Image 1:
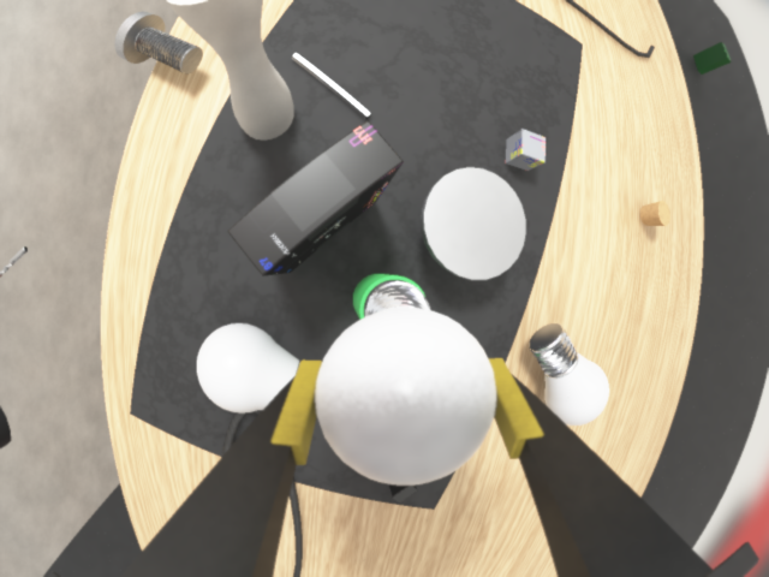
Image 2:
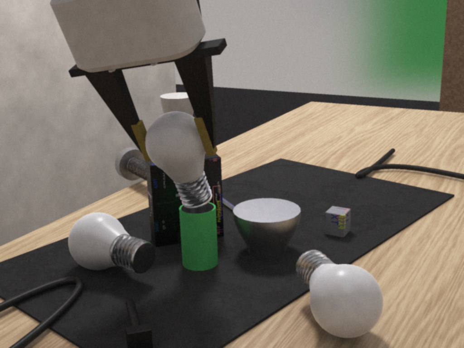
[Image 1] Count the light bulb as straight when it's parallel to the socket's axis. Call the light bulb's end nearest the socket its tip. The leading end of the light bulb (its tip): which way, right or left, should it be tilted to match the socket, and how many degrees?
Left, 8°
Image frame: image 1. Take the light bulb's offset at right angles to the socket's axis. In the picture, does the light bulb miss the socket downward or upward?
It misses upward in the picture.
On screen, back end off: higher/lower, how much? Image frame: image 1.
Lower, 17°
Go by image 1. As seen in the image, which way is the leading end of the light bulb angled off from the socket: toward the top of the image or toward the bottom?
top
